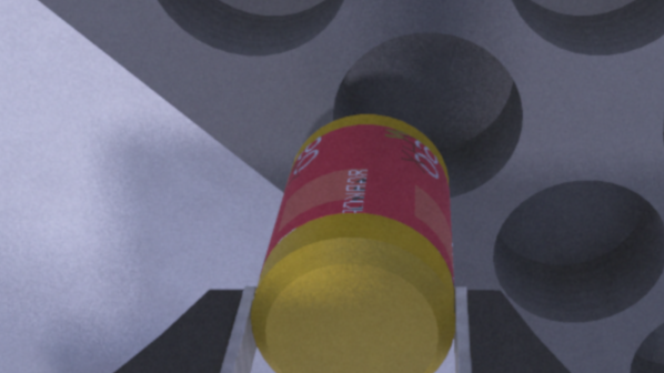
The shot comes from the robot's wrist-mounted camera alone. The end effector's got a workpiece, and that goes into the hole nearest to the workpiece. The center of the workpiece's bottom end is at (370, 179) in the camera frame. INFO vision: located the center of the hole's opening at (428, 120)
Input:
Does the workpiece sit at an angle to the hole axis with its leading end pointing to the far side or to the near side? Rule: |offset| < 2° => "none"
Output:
far side
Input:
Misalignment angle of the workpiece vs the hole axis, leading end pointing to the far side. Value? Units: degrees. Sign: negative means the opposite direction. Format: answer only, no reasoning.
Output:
3
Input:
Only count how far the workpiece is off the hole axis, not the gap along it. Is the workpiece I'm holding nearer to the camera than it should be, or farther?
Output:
It's farther than it should be.
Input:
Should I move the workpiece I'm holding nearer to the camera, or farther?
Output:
I should move it nearer.
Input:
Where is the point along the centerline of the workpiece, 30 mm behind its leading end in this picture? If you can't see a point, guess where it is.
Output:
(355, 306)
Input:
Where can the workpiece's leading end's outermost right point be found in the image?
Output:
(434, 182)
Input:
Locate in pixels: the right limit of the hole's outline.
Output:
(522, 125)
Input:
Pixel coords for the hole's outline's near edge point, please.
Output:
(434, 32)
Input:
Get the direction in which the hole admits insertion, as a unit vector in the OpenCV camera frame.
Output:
[-0.01, -0.44, 0.90]
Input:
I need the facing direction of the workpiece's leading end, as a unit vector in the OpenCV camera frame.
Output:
[-0.01, -0.40, 0.92]
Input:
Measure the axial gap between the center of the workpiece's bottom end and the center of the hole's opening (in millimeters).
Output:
10 mm
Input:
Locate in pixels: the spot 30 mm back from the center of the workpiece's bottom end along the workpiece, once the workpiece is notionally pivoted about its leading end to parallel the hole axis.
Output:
(355, 316)
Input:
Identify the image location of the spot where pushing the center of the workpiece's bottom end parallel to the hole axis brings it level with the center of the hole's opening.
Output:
(373, 146)
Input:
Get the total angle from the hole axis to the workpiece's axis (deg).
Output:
3°
